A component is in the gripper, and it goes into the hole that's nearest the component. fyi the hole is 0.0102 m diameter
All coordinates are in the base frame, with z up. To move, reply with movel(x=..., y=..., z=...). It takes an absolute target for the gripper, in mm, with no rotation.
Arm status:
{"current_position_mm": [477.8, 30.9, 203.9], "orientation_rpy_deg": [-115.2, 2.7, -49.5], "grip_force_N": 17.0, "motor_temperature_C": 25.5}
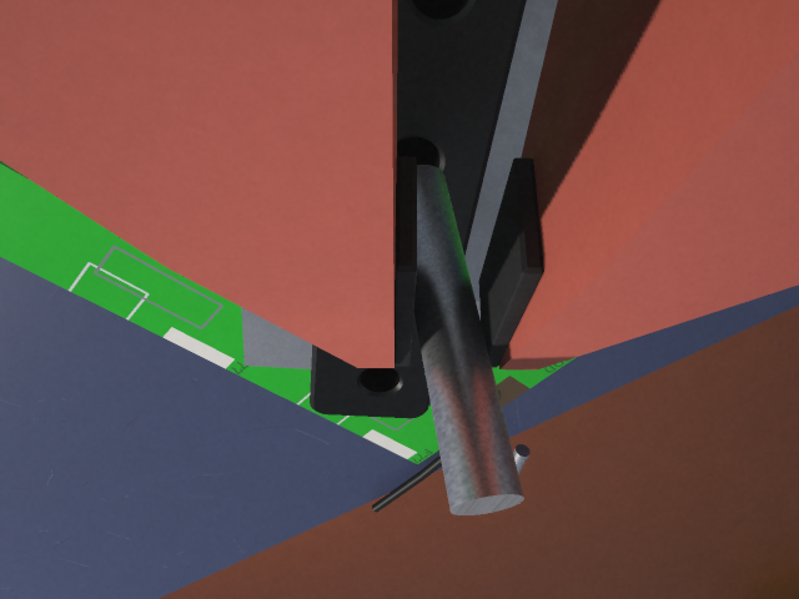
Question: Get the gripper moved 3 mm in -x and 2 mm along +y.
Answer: movel(x=474.8, y=32.9, z=203.9)

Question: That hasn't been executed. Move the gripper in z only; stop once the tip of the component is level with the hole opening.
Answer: movel(x=477.8, y=30.9, z=193.6)
